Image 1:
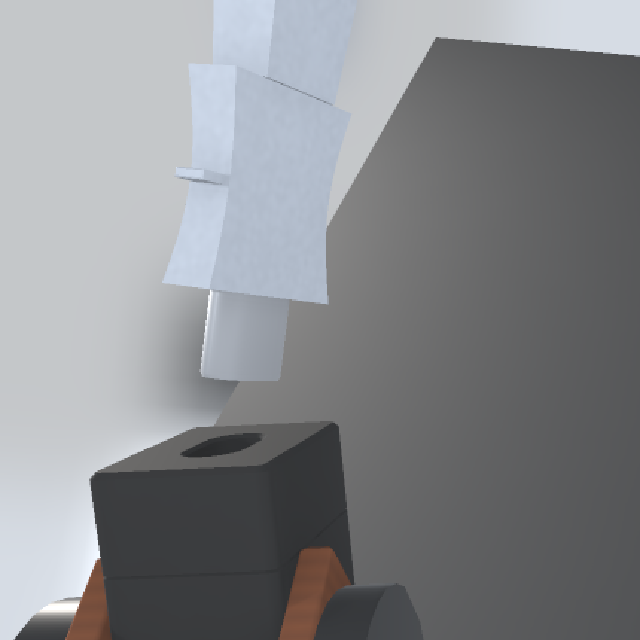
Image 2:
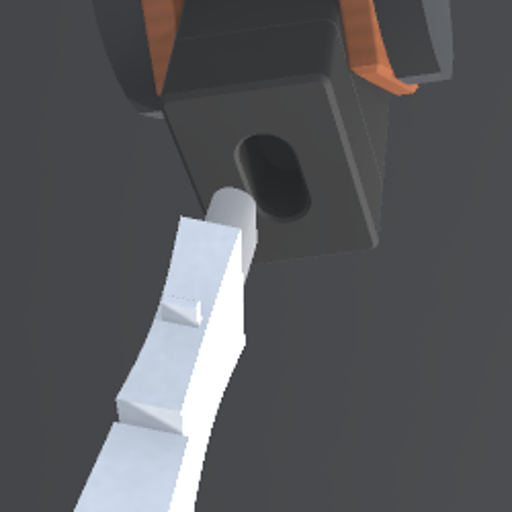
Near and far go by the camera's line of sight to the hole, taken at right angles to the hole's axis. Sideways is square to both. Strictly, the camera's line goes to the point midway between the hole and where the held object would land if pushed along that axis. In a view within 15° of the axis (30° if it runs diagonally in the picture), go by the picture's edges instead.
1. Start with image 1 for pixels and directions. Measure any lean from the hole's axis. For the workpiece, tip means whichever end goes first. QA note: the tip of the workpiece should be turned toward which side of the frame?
Right
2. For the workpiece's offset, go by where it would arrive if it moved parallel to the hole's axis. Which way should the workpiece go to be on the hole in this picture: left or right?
left
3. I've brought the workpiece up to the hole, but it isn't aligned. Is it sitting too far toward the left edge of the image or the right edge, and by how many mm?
The right edge, 1.6 mm
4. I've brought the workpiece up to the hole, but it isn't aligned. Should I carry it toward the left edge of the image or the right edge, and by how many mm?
The left edge, 1.6 mm
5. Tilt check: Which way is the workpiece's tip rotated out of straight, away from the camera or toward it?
The tip is rotated 3° toward the camera.
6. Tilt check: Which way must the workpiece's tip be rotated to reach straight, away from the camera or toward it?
The tip must be rotated 3° away from the camera.
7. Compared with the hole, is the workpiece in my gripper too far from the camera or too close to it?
It's too close to the camera.
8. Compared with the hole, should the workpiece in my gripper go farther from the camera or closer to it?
It should go farther from the camera.
